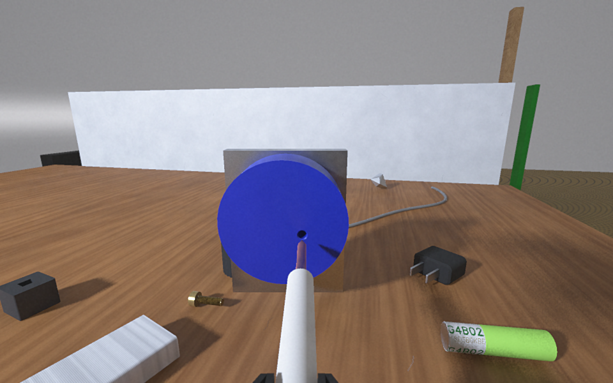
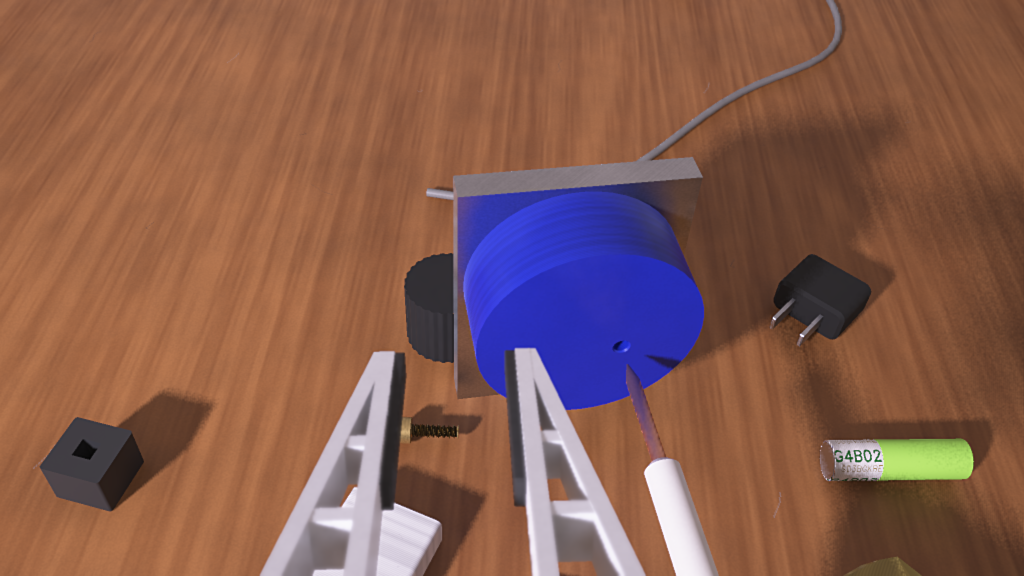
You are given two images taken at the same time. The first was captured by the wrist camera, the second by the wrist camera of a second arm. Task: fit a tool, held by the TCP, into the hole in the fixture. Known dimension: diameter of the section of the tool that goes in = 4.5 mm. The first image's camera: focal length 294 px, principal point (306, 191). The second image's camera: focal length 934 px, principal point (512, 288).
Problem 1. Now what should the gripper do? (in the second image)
It's lined up and straight, so push it straight in.
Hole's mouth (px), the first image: (302, 235)
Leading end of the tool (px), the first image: (302, 240)
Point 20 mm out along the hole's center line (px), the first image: (301, 250)
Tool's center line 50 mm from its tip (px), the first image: (299, 295)
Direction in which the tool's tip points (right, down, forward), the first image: [0.00, -0.25, 0.97]
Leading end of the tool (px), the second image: (627, 364)
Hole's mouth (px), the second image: (621, 346)
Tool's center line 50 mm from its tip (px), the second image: (672, 501)
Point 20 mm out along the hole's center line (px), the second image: (638, 395)
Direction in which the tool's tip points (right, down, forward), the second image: [-0.17, -0.71, 0.68]
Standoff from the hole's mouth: 7 mm
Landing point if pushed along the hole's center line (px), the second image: (621, 347)
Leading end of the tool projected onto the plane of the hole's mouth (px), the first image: (302, 235)
